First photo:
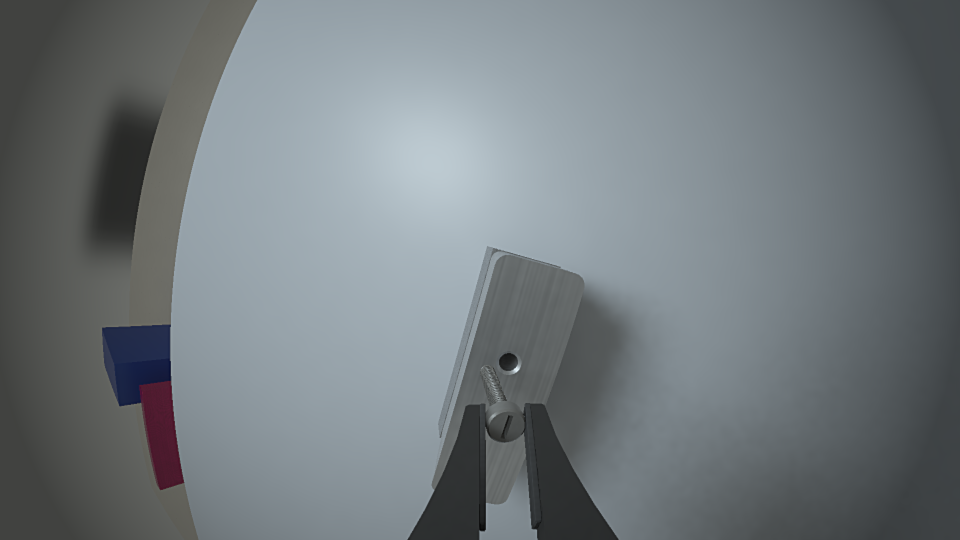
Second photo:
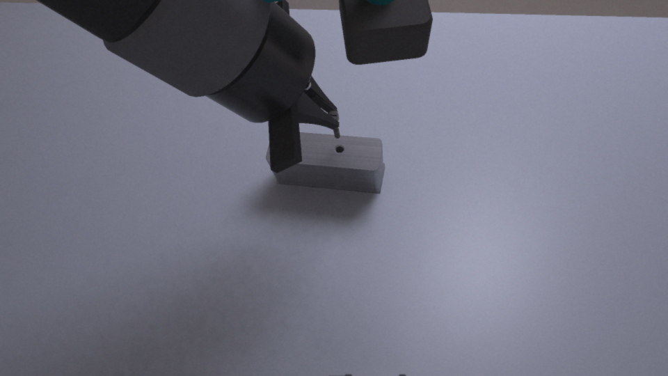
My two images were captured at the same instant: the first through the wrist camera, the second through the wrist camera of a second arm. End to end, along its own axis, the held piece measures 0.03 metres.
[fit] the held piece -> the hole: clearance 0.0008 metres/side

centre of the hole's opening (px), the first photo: x=508, y=363
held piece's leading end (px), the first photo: x=487, y=371
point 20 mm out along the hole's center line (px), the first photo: x=515, y=391
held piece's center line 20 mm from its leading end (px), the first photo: x=498, y=404
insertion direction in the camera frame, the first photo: [0.01, -0.07, 1.00]
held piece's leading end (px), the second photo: x=337, y=136
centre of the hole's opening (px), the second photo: x=339, y=149
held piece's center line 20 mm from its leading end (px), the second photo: x=334, y=122
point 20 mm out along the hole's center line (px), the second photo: x=336, y=133
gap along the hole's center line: 7.2 mm
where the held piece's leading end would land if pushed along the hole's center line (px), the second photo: x=338, y=141
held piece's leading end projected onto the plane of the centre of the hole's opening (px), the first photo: x=486, y=362
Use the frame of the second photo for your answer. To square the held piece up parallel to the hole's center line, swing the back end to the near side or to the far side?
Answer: far side
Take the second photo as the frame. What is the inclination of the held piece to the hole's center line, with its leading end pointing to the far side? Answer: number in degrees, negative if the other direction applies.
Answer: +6
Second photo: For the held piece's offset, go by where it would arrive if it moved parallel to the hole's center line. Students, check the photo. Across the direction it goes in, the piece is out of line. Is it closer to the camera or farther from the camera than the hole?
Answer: Farther
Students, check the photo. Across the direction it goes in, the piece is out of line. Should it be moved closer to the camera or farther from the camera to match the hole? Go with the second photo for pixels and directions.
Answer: Closer
